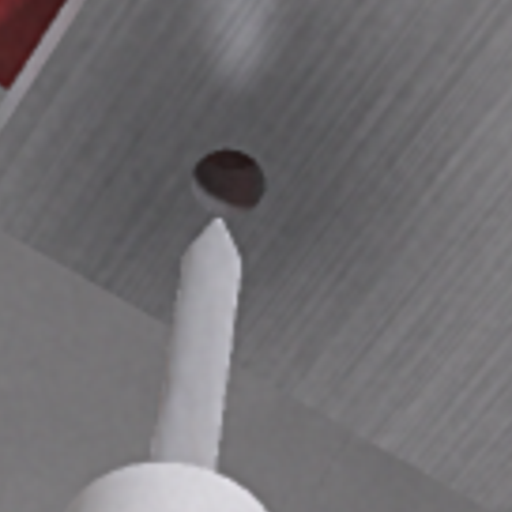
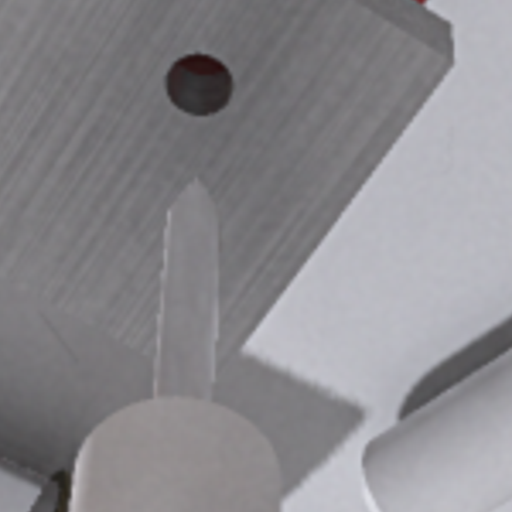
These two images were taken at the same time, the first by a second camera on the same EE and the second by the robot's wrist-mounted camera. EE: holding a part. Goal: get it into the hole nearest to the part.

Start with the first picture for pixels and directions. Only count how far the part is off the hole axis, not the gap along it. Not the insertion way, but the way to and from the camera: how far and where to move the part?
2 mm farther from the camera
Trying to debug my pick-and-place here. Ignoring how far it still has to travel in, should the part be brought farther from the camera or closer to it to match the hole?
Farther
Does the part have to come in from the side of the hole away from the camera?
No
